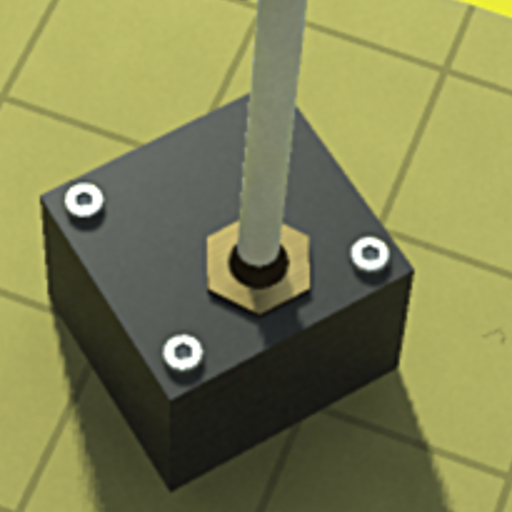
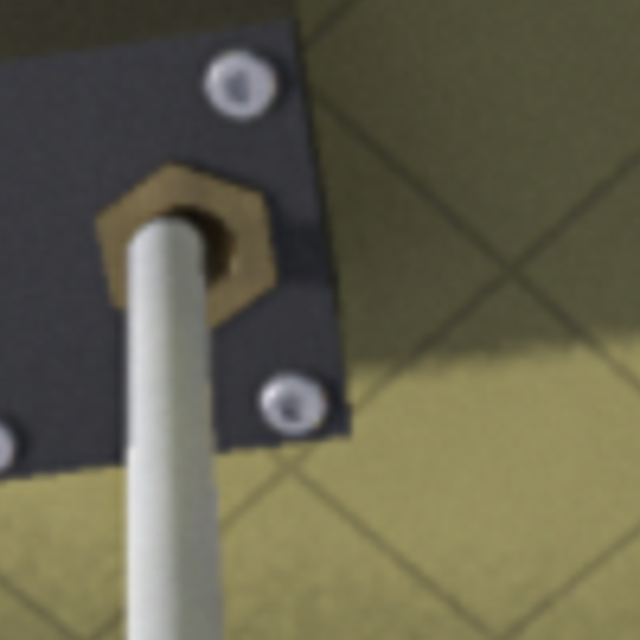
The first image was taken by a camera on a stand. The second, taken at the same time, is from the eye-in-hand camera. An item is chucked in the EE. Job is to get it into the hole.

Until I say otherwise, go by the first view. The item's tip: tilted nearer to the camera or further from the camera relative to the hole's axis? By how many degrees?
further, 2.3 degrees
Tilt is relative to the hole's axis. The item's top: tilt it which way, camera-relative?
Away from the camera.
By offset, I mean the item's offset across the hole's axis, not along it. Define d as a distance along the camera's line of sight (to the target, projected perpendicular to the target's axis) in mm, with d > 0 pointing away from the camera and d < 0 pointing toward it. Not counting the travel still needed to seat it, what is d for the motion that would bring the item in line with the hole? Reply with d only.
-2.0
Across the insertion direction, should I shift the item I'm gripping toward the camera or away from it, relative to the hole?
I should shift it toward the camera.
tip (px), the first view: [258, 246]
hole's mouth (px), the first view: [258, 262]
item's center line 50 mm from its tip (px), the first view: [273, 92]
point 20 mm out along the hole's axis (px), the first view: [262, 200]
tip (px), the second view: [166, 251]
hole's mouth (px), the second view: [186, 251]
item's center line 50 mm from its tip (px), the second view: [173, 530]
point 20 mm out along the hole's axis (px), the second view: [181, 345]
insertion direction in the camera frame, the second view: [0.03, -0.38, 0.92]
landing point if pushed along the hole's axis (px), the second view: [167, 244]
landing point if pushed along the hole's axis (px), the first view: [258, 251]
